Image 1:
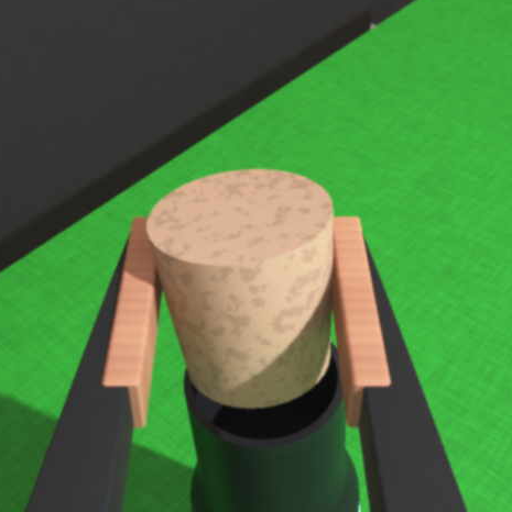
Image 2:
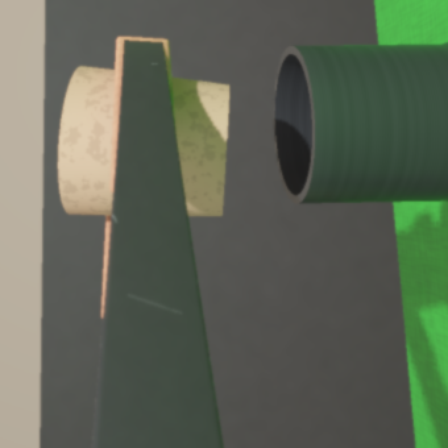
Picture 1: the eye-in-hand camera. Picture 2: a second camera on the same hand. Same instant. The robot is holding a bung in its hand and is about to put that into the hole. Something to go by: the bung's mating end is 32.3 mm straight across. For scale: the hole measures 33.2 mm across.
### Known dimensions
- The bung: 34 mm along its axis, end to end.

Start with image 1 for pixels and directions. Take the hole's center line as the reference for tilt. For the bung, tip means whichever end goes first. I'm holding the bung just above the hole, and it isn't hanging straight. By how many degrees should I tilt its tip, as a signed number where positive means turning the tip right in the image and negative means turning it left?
-2°

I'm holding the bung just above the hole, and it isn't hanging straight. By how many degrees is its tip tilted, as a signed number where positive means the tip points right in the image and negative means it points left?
2°

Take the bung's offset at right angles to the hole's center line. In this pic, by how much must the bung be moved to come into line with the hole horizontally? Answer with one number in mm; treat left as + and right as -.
-1 mm

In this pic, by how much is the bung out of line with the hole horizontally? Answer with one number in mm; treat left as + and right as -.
+1 mm

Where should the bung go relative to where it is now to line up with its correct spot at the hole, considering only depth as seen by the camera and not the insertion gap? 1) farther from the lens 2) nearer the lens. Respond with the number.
1

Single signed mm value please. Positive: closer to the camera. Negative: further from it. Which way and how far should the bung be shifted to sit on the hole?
-8

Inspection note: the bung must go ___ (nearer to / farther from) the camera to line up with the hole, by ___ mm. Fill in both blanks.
Farther from, 8 mm

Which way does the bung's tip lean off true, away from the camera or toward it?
Toward

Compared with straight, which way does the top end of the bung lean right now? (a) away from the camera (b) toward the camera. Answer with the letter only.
a
